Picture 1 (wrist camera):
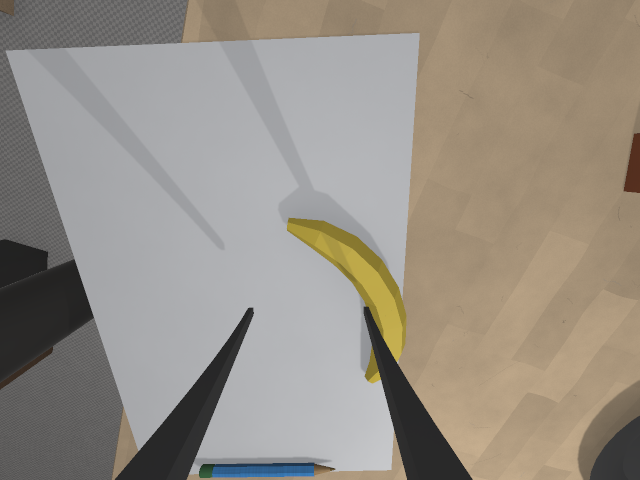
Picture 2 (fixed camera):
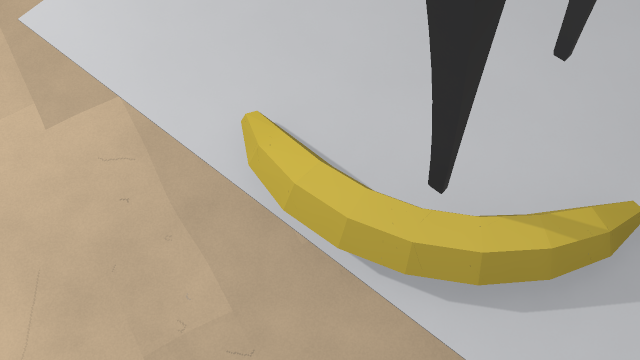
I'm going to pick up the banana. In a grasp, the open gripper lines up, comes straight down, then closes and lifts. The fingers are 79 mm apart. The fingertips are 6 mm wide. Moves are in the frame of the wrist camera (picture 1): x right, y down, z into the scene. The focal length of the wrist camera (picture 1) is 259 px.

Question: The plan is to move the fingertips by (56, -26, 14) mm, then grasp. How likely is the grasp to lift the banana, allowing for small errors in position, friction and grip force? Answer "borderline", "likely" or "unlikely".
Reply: likely
